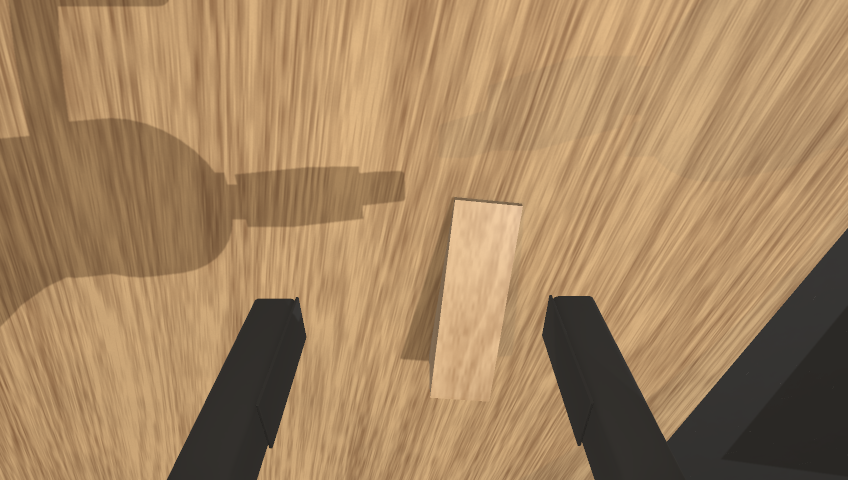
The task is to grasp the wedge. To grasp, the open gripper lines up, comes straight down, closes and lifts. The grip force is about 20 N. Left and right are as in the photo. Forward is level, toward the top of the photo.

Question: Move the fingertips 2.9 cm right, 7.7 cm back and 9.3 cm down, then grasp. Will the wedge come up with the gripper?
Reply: Yes

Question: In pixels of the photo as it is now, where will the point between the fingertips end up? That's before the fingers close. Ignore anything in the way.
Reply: [474, 308]

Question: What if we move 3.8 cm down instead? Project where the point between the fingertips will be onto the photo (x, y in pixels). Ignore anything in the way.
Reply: [423, 246]

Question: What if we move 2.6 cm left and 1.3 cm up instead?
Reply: [327, 348]

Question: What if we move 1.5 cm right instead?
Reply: [476, 316]

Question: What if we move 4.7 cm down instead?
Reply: [423, 232]

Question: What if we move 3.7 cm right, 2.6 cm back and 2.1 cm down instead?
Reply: [525, 331]

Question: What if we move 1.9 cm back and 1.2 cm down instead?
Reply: [423, 335]

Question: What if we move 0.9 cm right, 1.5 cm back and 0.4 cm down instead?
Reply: [451, 342]

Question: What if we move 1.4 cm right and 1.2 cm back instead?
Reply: [468, 344]
